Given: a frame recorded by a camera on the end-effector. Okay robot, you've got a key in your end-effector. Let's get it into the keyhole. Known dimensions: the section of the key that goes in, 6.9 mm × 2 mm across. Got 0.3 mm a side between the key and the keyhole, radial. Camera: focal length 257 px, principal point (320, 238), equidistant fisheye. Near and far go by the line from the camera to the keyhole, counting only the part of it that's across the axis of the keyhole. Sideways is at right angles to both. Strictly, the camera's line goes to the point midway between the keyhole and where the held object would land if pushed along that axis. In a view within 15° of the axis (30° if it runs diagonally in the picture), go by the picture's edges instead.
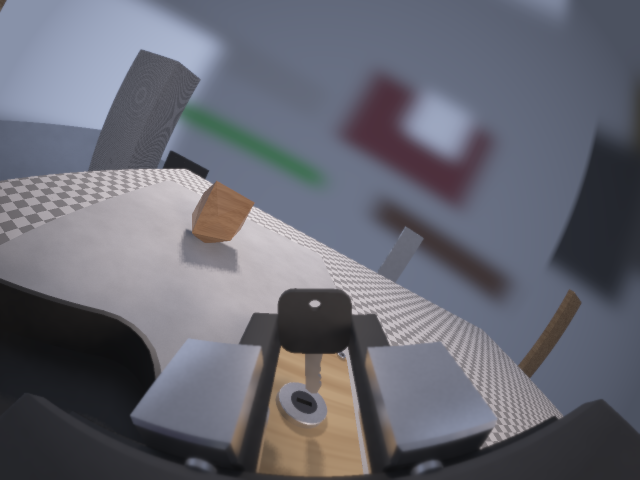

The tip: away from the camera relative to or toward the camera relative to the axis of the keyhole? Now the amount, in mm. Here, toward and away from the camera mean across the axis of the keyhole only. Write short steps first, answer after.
Tip at (314, 392), keyhole at (304, 402)
Gap along the axis ≈ 9.4 mm
Pushed straight in, it lands at (303, 403)
Its miss has a component of 2.0 px toward the camera
Scale that way ≈ 1.53 px/mm
Offset = 2.0 / 1.53 = 1.3 mm
=> toward, 1.3 mm
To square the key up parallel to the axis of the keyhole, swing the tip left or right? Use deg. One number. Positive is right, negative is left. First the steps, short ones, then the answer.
Tip at (314, 392)
30 mm back along its center line: (314, 333)
If it were straight, that would be at (354, 342)
The difference has a component of 36.8 px left
At about 2.78 px/mm, that's 36.8 / 2.78 = 13.2 mm
Its tail end leans asin(13.2 / 30) = 26° that way, so its tip points right
=> -26
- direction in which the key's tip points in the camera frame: [-0.02, 0.98, 0.19]
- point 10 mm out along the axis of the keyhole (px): (315, 389)
